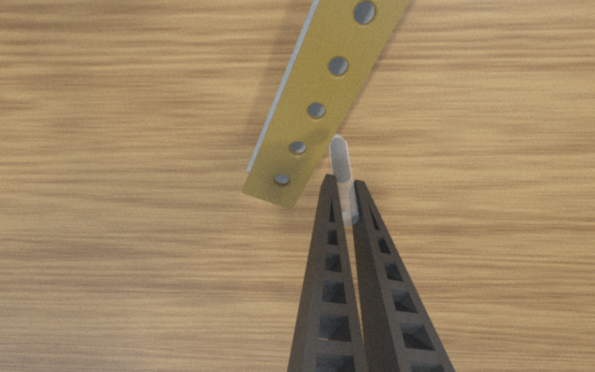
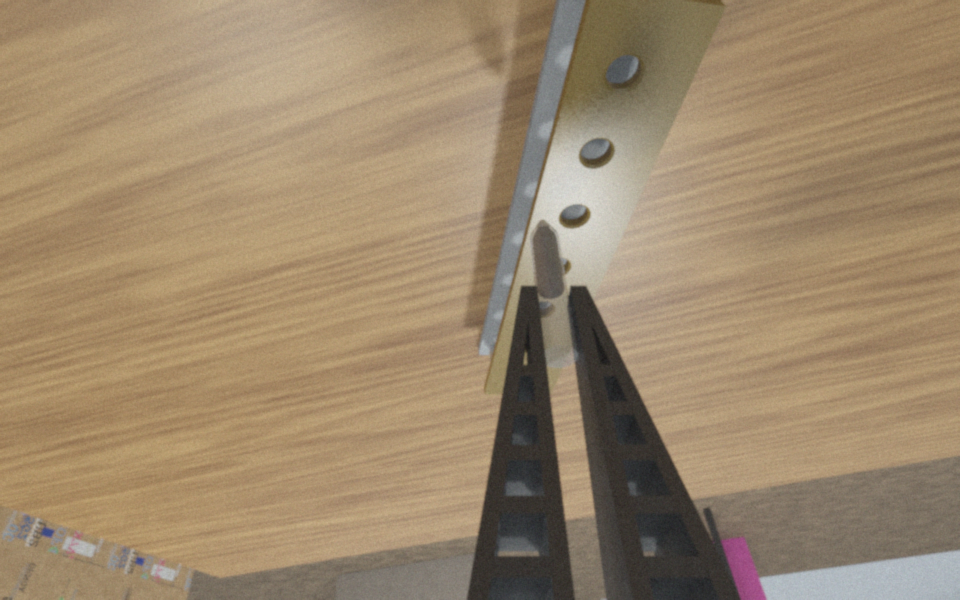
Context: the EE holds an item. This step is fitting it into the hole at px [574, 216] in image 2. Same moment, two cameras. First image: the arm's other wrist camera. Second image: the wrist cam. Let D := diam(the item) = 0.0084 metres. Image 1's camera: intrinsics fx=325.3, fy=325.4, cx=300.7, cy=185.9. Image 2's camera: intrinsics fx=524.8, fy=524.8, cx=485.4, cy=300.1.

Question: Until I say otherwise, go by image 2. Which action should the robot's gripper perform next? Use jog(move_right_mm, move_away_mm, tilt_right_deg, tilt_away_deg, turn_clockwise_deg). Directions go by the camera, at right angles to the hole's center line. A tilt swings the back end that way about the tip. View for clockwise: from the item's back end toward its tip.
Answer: jog(10.1, 8.4, 2, 6, 0)
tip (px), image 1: [336, 135]
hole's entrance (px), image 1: [316, 112]
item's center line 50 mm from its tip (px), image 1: [347, 213]
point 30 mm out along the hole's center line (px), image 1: [315, 143]
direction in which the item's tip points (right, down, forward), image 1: [0.00, -0.70, 0.72]
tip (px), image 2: [542, 222]
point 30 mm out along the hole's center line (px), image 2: [593, 285]
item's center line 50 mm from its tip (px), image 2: [558, 348]
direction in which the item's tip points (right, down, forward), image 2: [0.00, -0.70, 0.72]
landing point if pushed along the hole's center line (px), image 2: [538, 205]
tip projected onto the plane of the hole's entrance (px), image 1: [336, 127]

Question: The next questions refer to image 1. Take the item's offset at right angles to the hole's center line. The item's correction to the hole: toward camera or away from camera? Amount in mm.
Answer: Toward camera, 9.0 mm.
